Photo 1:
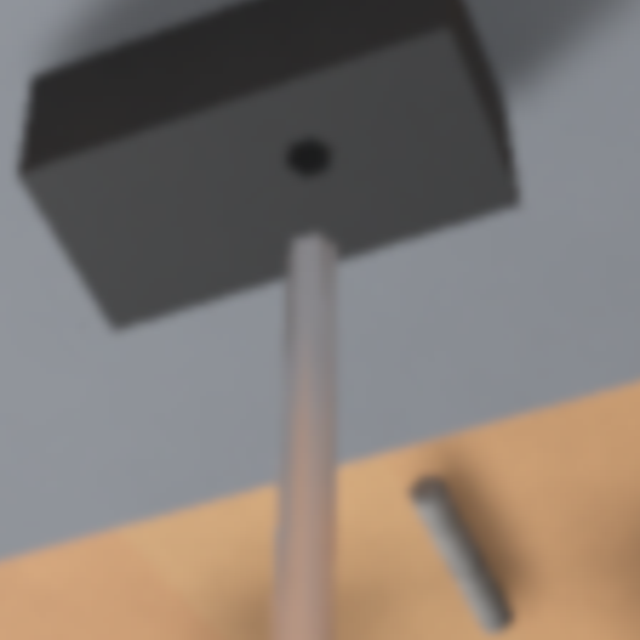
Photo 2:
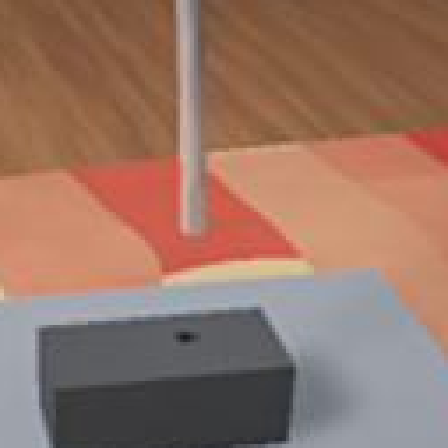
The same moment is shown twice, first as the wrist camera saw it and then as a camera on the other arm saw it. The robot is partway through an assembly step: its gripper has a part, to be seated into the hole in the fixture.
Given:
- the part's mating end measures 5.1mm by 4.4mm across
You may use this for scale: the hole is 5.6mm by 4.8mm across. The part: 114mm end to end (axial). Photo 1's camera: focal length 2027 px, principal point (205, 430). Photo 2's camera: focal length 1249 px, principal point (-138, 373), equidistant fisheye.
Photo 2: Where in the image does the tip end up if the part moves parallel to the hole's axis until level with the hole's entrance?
(190, 326)

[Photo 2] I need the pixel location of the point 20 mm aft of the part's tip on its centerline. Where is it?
(193, 137)

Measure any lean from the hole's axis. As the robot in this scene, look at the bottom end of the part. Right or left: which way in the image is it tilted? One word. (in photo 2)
right

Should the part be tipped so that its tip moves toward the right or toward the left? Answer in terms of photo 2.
Its tip should move toward the left.

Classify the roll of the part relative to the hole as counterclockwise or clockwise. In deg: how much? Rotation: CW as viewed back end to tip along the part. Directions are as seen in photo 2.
Unclear from this view: probably between 25.0 degrees clockwise and 11.0 degrees counterclockwise. I'd look again from closer, or from another side.

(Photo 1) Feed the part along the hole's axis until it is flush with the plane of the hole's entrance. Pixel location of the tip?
(309, 122)

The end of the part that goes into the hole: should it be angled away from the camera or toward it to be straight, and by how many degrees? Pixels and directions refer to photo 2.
Away from the camera, 2.0°

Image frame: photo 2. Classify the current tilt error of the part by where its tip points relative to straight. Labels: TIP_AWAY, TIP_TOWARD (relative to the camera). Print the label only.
TIP_TOWARD

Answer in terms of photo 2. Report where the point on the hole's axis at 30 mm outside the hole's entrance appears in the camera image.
(192, 204)

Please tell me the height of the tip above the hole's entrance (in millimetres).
22.1

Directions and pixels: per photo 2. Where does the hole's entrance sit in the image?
(187, 337)

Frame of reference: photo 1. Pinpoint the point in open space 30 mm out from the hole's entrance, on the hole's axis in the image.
(314, 340)

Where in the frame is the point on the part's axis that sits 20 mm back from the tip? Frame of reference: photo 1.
(309, 384)

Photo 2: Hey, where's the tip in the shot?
(194, 230)

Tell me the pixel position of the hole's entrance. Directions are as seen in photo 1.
(309, 157)

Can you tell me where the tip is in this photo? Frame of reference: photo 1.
(313, 252)

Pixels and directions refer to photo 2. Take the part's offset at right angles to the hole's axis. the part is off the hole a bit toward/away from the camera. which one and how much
away, 4.7 mm

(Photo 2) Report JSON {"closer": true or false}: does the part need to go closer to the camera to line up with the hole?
{"closer": true}
